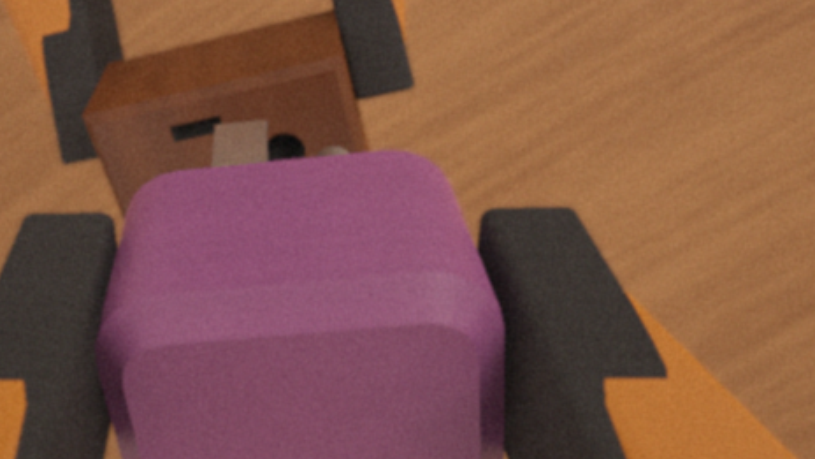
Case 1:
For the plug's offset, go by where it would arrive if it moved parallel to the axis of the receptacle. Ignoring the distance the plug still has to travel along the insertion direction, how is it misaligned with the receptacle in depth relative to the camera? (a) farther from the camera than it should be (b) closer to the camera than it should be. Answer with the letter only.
b
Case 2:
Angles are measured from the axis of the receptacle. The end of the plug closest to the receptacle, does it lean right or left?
It leans left.
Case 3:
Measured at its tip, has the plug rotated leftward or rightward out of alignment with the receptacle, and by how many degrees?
Leftward, 2°
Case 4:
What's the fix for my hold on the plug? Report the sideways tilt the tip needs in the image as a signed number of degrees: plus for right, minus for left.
2°
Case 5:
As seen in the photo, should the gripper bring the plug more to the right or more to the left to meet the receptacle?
It should bring it more to the left.
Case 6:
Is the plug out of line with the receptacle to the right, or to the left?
right
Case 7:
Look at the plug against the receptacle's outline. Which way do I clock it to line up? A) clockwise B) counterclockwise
B
